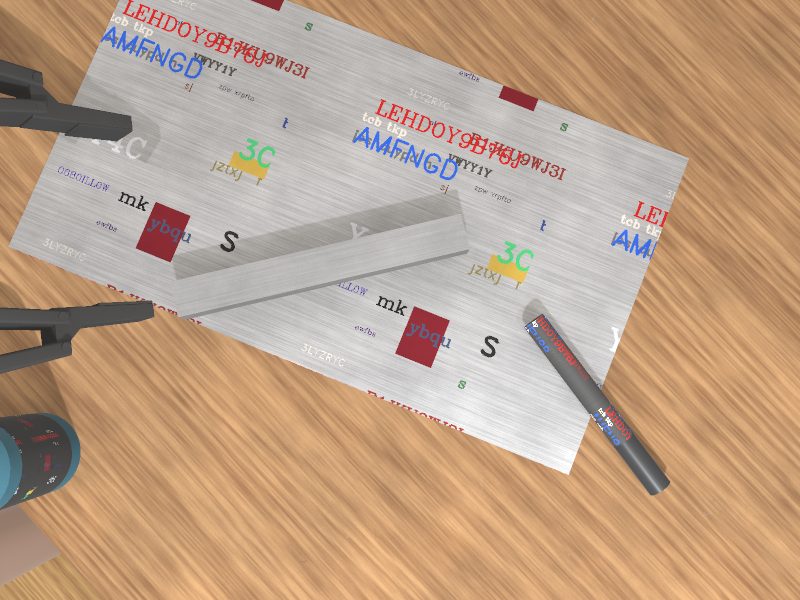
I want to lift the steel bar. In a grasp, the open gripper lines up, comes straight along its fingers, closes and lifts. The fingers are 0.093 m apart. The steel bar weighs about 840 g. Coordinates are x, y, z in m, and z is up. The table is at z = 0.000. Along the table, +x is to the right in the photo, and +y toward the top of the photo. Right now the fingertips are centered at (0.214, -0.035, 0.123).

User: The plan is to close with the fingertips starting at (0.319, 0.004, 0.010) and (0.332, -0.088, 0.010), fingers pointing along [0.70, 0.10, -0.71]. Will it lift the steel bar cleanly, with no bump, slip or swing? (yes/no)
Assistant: yes
